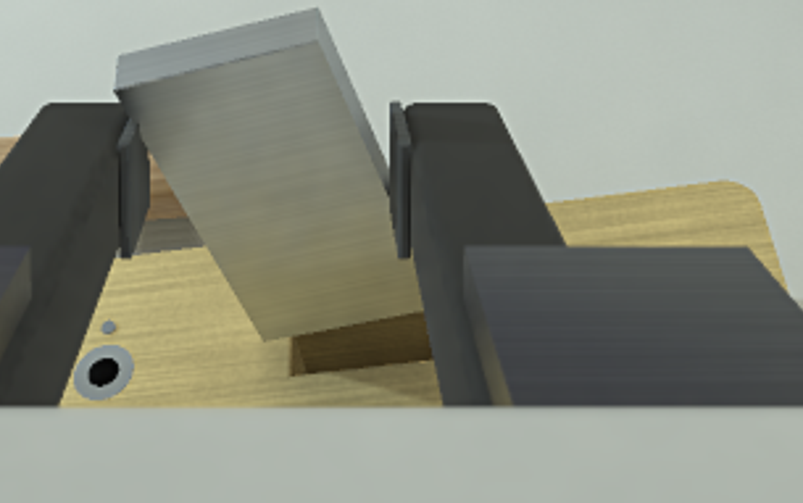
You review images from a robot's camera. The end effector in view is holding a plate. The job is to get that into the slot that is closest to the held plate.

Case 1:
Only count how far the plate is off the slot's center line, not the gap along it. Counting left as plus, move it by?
-3.5 mm
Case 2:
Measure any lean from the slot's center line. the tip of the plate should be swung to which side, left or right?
left
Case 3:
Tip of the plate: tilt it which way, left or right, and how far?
6.9° to the left
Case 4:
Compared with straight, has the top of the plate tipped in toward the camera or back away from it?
It has tipped 1.7 degrees back away from the camera.
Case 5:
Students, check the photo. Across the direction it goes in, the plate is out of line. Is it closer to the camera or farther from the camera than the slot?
Farther
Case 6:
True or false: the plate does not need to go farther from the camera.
True
